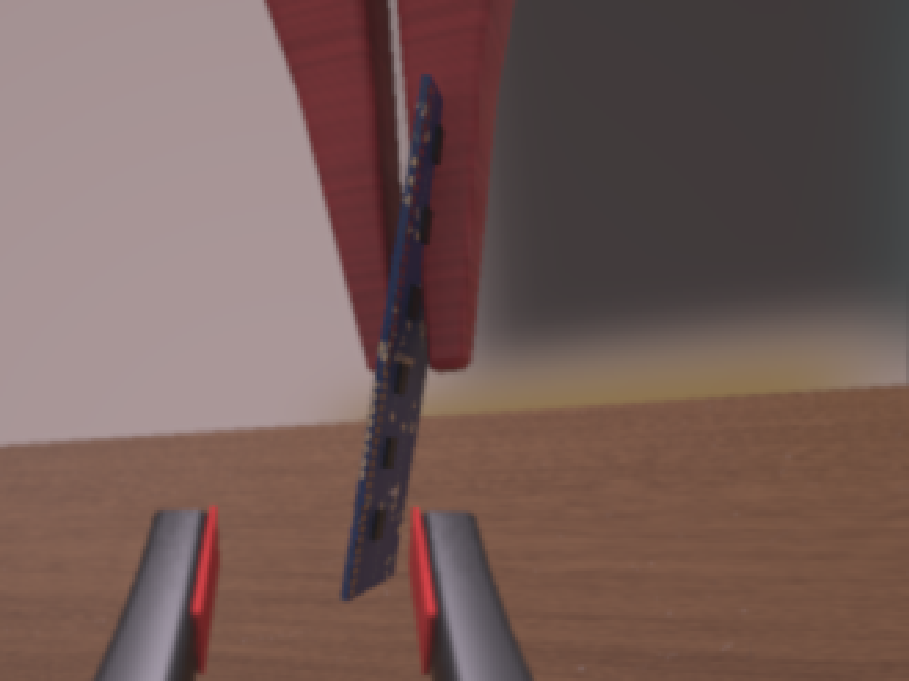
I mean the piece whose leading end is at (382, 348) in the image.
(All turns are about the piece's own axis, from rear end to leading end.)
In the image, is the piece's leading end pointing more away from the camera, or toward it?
Toward

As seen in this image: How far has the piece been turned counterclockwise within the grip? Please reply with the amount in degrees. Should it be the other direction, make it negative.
-14

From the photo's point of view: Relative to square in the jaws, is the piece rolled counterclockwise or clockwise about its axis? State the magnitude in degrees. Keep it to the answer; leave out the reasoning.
Clockwise, 14°
